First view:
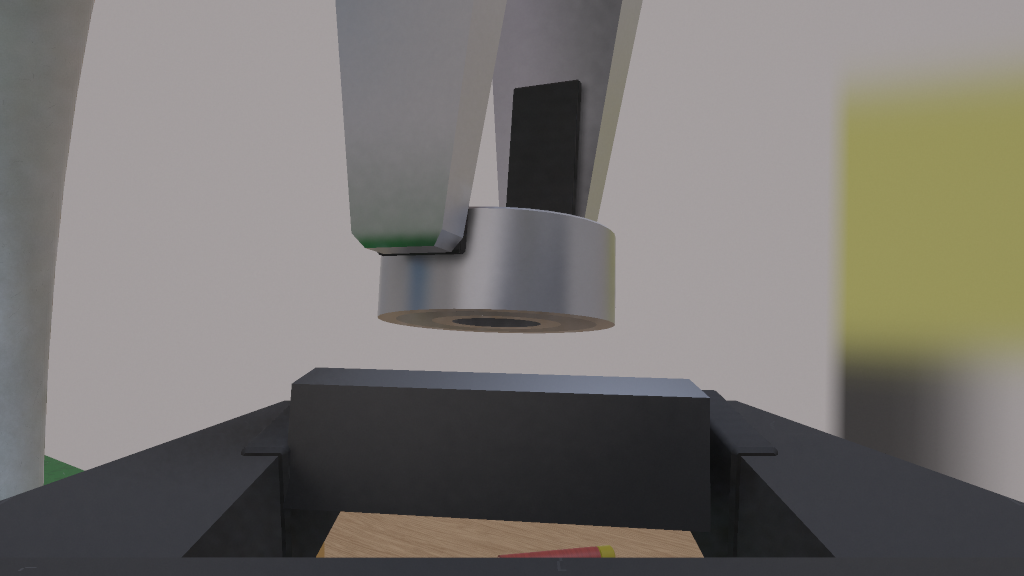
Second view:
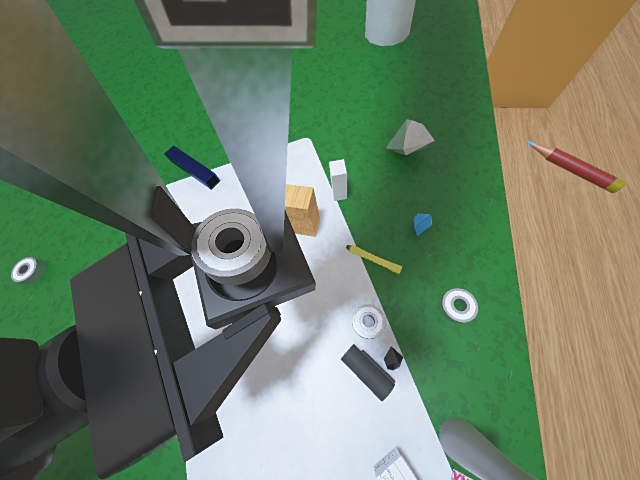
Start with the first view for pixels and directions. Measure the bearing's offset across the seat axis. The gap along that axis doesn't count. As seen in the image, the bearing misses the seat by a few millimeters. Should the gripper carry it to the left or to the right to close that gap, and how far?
To the right, 4.2 mm
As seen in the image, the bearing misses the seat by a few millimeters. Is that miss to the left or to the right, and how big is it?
To the left, 4.2 mm
